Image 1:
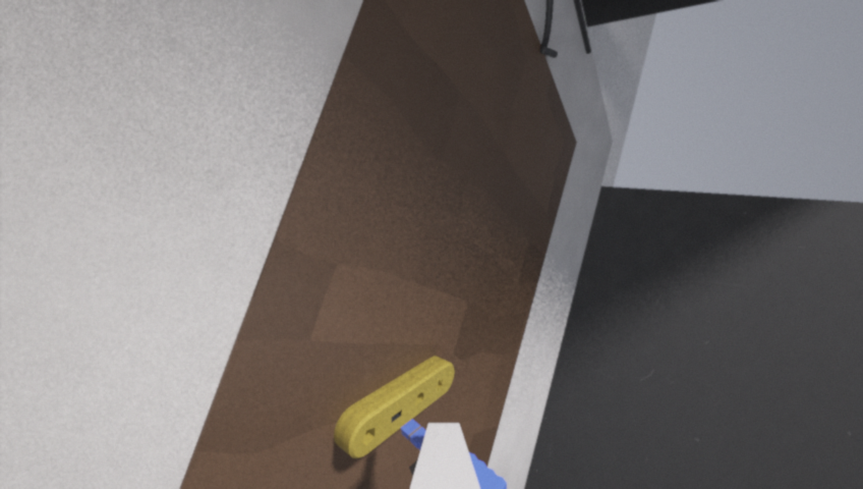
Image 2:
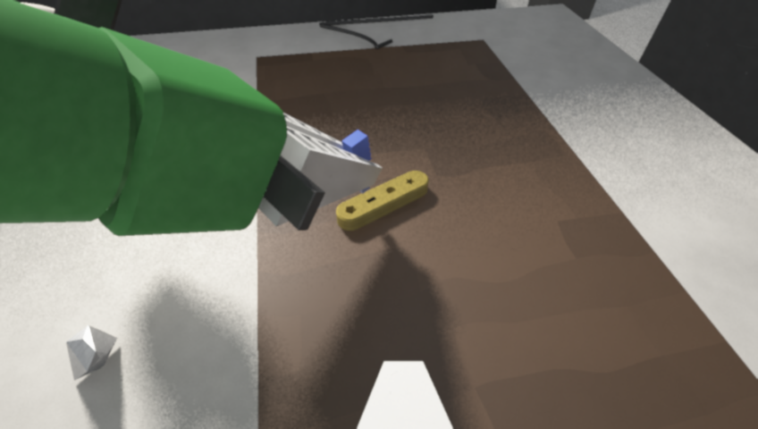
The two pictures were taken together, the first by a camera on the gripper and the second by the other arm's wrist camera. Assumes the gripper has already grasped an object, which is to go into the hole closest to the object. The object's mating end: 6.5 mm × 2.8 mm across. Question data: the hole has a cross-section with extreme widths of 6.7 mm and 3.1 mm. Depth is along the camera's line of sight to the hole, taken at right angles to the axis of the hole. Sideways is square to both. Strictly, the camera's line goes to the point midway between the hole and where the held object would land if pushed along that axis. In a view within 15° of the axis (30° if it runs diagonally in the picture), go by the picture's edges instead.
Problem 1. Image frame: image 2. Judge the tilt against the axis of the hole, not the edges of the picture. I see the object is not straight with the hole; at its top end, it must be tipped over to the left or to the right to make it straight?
It must be tipped to the right.
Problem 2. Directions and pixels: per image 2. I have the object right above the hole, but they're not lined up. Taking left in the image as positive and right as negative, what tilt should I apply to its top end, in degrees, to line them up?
-6.6°
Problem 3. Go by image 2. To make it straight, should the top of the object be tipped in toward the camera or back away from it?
It should be tipped 4.9 degrees back away from the camera.
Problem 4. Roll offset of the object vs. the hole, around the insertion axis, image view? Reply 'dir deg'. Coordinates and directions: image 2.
ccw 9.4
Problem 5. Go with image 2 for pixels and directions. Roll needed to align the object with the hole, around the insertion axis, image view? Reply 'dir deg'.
cw 9.4
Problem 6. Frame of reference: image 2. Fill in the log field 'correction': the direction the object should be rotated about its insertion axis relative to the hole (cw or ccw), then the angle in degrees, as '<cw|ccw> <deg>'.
cw 9.4
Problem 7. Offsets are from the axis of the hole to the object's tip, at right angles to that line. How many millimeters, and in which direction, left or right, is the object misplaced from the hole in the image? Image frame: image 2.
4.1 mm, left
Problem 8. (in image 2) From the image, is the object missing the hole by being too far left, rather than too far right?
Yes
